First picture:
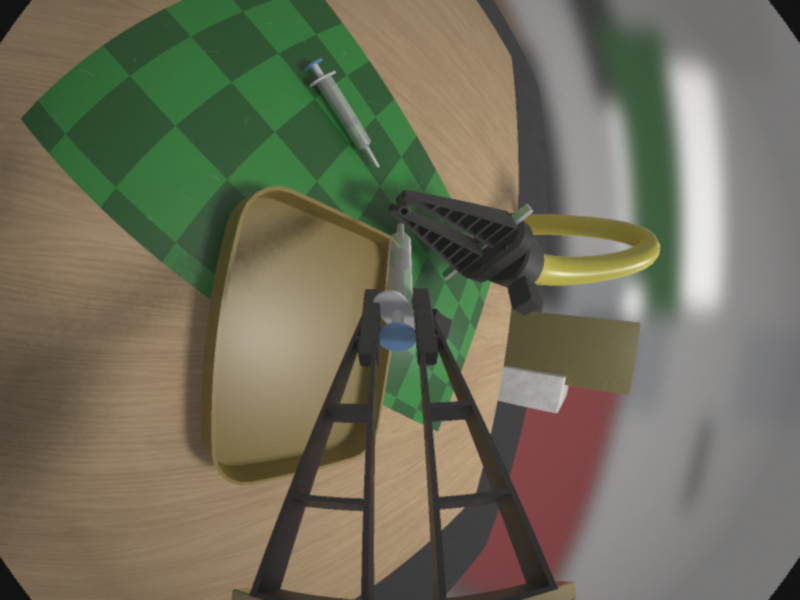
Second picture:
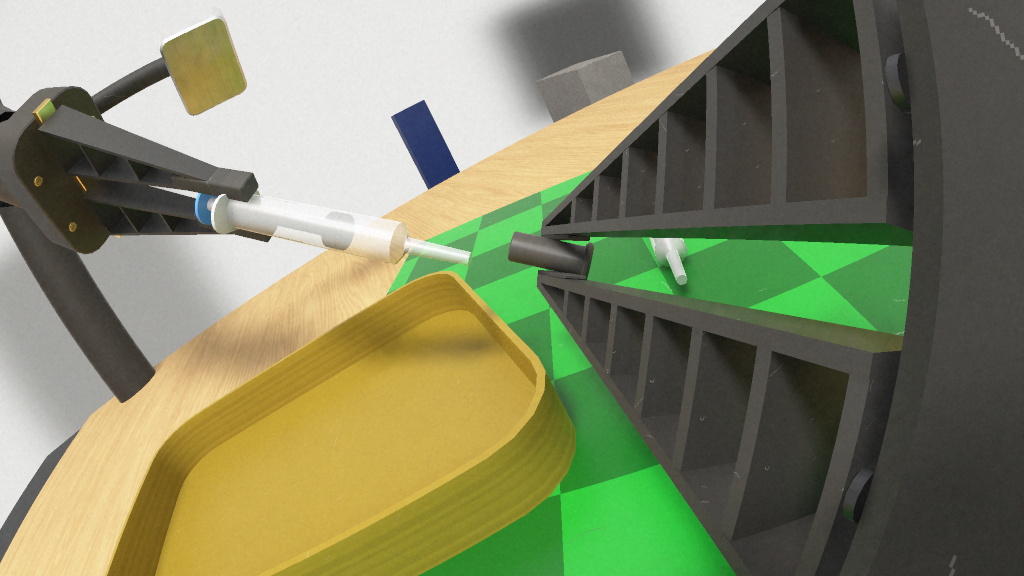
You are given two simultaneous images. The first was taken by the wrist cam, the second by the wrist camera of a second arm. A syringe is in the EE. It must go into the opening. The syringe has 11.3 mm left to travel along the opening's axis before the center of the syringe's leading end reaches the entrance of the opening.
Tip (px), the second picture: (470,259)
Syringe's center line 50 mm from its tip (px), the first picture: (399,262)
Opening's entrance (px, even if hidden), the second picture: (511,245)
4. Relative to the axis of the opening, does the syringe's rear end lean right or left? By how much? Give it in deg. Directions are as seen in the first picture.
Left, 1°
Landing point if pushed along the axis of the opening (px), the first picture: (400,218)
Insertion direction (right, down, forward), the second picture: [0.97, 0.22, -0.10]
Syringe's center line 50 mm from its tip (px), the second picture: (329,228)
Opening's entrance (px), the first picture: (404,211)
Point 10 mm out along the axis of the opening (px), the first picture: (404,217)
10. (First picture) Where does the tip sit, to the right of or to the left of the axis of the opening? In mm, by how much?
Left, 3 mm
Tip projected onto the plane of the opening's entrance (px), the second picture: (506,267)
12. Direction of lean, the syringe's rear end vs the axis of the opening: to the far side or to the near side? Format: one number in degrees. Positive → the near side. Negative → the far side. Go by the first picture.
1
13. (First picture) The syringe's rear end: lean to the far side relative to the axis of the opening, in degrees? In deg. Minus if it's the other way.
-1
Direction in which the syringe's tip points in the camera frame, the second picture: [0.97, 0.22, -0.13]
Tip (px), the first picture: (400,225)
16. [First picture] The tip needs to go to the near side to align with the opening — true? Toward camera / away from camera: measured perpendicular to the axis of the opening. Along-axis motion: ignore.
Yes
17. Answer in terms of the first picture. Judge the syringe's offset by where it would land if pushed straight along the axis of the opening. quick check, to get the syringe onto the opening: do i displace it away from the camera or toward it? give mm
toward the camera, 6 mm
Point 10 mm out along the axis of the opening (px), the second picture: (479,239)
